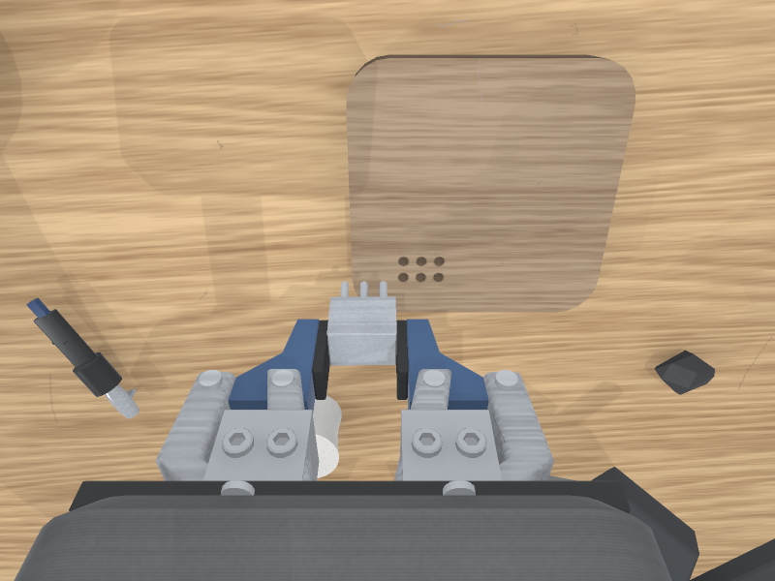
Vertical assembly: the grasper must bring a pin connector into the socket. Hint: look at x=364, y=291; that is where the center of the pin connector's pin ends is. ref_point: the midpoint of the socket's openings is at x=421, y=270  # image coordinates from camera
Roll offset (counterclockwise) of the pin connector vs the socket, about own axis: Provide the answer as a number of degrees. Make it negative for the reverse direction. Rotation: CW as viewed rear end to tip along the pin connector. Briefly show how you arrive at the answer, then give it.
Across its tip, its midline runs from x=342, y=291 to x=385, y=291
Matched to the socket, that would run from x=342, y=291 to x=385, y=291
So it's rolled about 0°
Answer: 0

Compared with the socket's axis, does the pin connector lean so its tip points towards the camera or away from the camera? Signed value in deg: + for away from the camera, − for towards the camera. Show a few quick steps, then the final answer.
If it were straight, the pin connector would be seen about 29° from end-on
It's seen about 41° from end-on
Its rear end leans 41 - 29 = 12° away from the camera, so its tip points towards the camera
Answer: -12

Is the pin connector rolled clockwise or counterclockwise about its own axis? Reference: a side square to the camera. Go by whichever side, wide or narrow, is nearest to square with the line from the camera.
Counterclockwise

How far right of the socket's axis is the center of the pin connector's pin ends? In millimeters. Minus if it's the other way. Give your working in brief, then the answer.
Tip at x=364, y=291, socket at x=421, y=270
Gap along the axis ≈ 10.8 mm
Pushed straight in, it lands at x=365, y=273
Its miss has a component of 55.4 px left
Scale that way ≈ 3.49 px/mm
Offset = 55.4 / 3.49 = 15.9 mm
Answer: -15.9

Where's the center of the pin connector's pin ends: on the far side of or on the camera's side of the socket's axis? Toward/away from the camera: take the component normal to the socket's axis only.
Far side

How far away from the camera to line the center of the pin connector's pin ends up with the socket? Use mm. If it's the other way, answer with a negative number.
-0.7
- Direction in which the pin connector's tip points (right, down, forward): [-0.01, -0.65, 0.76]
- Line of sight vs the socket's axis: 26 deg
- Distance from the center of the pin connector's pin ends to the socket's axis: 15.9 mm
